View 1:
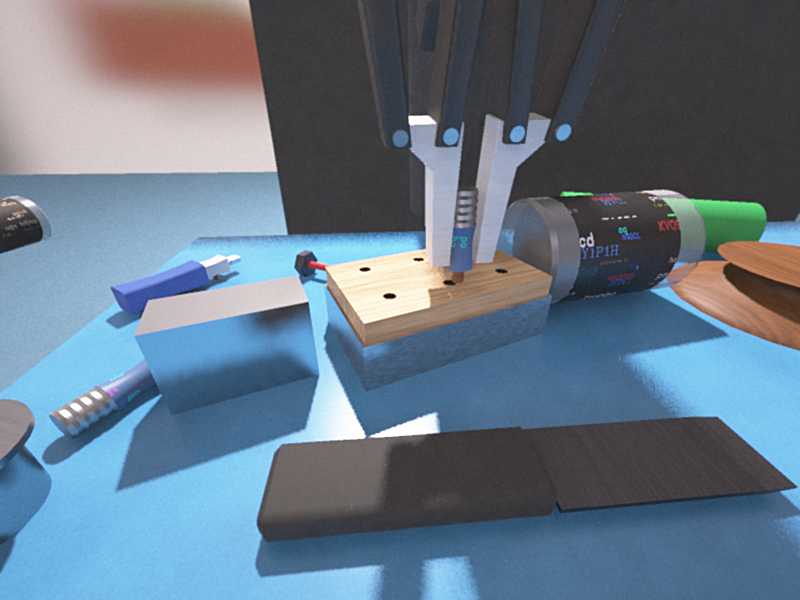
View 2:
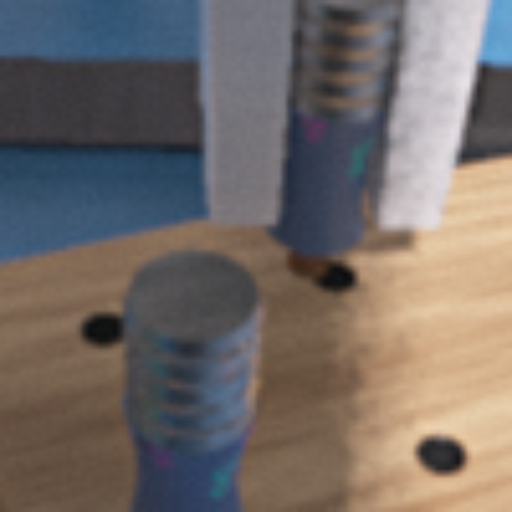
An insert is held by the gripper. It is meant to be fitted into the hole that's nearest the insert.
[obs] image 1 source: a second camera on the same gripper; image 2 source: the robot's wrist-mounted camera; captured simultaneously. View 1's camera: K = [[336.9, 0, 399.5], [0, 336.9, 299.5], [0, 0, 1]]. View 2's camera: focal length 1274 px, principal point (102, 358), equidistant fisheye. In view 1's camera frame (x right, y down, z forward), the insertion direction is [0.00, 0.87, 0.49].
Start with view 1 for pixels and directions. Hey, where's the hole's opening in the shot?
(449, 282)

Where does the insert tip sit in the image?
(457, 280)

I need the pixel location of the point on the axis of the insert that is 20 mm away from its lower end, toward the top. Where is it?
(460, 234)

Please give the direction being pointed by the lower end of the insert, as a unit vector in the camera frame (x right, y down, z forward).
[0.03, 0.87, 0.49]

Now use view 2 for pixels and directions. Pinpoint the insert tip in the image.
(307, 265)

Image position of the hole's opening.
(334, 276)

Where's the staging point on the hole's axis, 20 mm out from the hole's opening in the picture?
(352, 137)

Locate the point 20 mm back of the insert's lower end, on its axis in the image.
(328, 126)

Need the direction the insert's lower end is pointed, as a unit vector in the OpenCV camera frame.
[-0.01, 0.68, 0.73]

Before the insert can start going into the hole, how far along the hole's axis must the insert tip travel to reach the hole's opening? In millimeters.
1 mm

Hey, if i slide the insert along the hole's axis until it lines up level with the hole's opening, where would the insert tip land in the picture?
(306, 272)

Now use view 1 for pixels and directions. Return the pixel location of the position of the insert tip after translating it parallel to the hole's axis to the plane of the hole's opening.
(457, 282)

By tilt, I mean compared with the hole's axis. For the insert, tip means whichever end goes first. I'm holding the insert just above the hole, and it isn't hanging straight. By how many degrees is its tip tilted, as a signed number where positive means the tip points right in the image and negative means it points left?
2°

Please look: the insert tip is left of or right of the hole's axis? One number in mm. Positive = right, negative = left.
3
